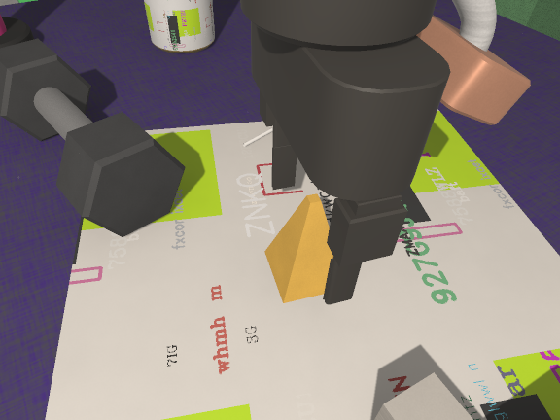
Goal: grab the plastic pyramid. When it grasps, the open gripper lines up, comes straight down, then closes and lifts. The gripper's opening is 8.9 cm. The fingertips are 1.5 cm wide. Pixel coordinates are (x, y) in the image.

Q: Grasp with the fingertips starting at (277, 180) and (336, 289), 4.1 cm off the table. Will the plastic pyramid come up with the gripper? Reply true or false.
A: true
